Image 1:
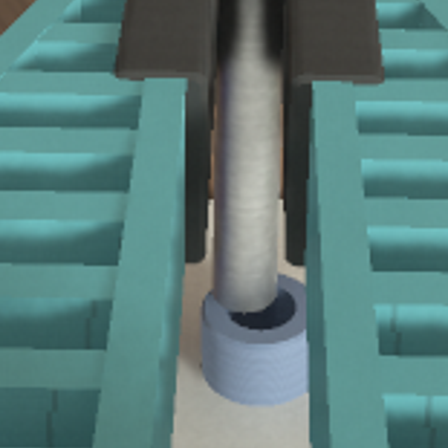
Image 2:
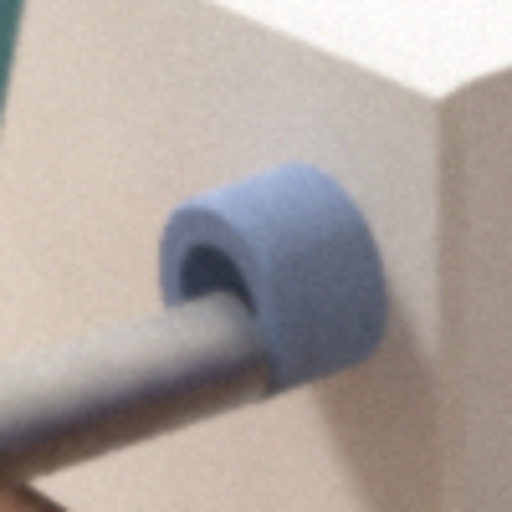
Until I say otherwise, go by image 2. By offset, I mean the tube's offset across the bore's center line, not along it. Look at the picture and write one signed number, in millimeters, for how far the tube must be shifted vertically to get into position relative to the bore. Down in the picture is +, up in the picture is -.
-3 mm

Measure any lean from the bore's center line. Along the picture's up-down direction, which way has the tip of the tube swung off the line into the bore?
Downward
